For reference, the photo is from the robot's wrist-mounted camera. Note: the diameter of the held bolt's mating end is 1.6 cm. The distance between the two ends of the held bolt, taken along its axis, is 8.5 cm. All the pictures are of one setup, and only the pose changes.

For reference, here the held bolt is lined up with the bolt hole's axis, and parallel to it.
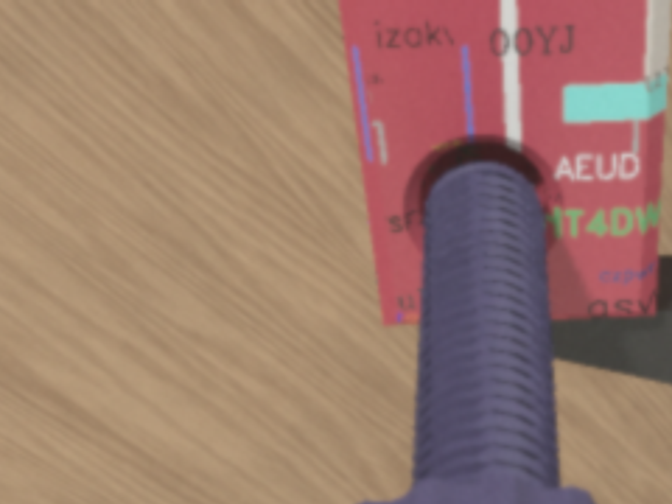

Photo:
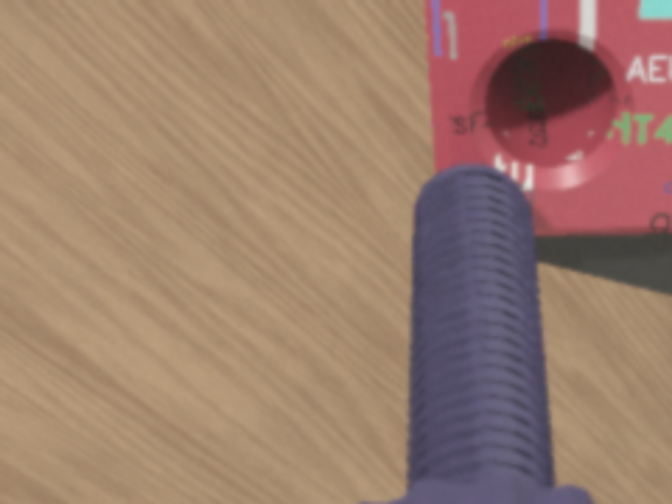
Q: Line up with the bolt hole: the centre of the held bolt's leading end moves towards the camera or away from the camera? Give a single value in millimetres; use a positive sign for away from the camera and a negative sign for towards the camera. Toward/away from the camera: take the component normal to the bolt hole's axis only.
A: -9.8
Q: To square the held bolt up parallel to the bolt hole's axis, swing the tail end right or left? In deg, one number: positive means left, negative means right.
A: 1
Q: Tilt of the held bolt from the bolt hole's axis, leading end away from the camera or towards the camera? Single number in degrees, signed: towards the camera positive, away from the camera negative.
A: 0
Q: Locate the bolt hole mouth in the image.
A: (551, 113)

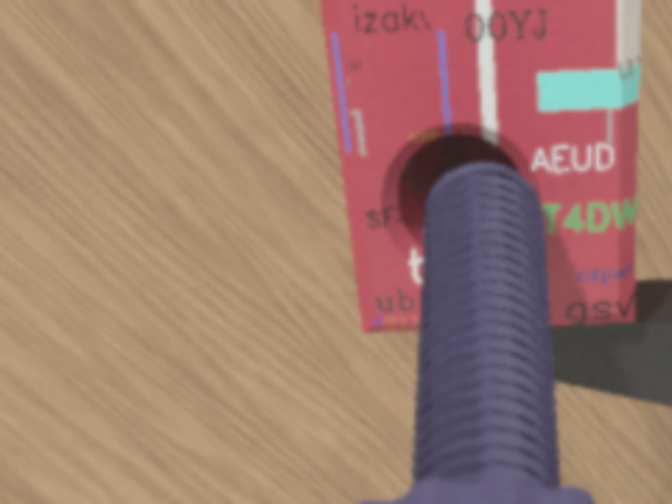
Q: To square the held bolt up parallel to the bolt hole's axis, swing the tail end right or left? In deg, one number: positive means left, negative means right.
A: 0
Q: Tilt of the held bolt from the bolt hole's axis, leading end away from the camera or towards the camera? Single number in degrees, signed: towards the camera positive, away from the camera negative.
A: 9
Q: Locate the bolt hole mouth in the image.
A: (461, 205)

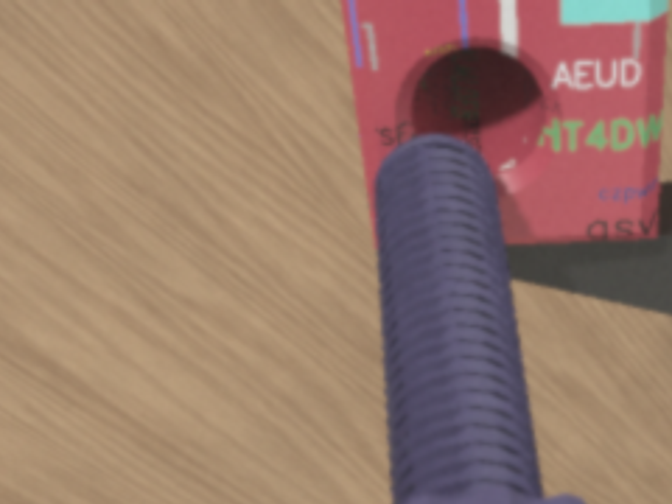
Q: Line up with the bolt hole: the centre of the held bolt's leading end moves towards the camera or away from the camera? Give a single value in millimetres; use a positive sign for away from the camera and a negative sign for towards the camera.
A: -6.9
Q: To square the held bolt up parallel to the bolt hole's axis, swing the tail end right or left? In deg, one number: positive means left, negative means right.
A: 5
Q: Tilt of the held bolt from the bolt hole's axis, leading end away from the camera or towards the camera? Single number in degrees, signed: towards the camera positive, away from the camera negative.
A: 3
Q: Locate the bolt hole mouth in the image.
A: (478, 122)

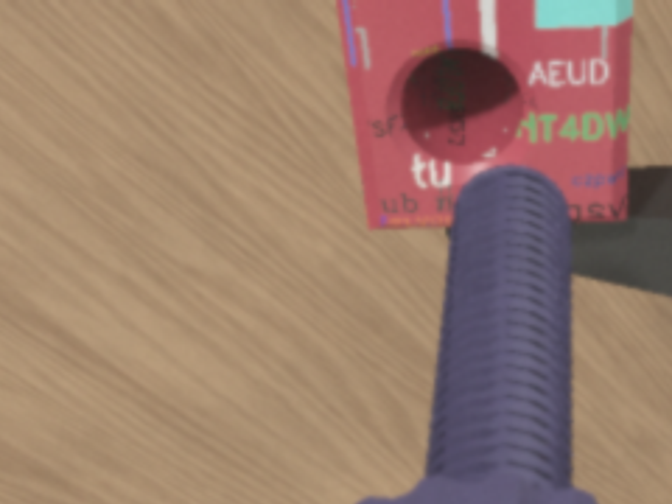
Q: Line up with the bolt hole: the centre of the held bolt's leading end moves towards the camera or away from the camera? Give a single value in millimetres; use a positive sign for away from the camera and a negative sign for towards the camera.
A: -2.6
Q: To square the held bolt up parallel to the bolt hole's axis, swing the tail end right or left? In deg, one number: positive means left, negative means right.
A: -3
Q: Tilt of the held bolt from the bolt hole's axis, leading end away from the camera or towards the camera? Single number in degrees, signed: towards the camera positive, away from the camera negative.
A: -2
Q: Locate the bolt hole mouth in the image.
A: (462, 115)

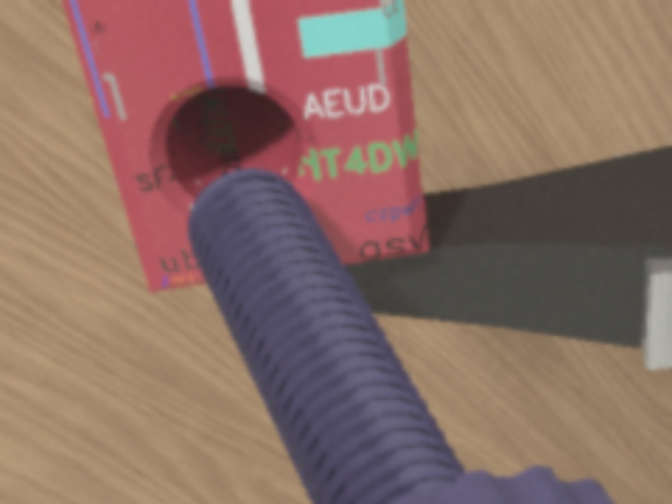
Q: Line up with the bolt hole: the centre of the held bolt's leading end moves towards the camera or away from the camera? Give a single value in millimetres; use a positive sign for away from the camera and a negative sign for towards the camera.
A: -4.8
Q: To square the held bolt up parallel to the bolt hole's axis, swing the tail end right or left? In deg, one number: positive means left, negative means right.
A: 12
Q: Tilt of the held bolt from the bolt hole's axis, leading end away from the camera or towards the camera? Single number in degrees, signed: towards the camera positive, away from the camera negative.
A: 1
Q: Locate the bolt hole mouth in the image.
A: (236, 159)

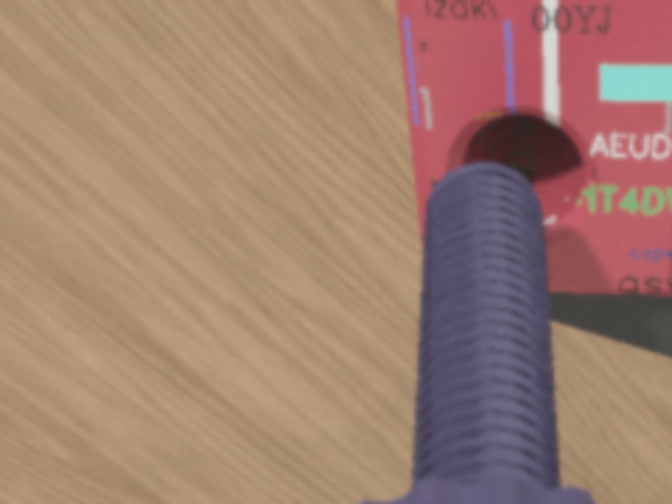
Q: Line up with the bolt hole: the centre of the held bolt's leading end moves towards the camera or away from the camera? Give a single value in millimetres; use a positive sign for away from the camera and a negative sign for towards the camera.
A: 1.1
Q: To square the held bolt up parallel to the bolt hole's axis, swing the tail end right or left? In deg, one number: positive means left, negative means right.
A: 7
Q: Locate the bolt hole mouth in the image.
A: (521, 181)

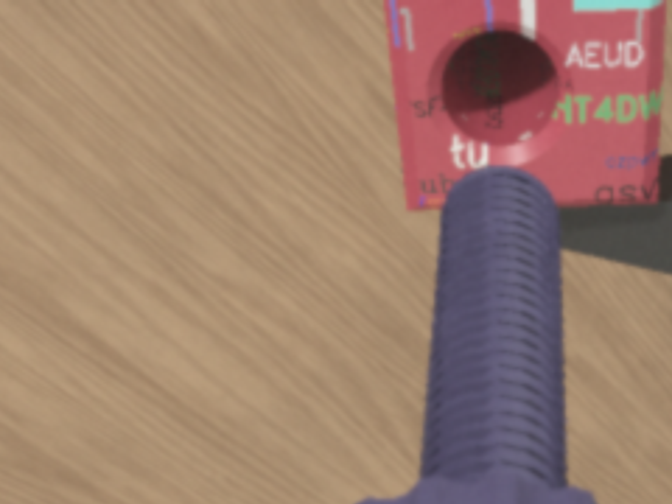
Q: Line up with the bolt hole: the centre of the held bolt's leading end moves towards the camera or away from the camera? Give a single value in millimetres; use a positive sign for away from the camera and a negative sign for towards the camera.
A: -2.1
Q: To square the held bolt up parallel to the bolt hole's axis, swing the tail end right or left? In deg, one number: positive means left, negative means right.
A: -1
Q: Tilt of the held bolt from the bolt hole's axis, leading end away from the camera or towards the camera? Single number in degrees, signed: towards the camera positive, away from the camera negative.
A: 0
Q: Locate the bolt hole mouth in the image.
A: (500, 96)
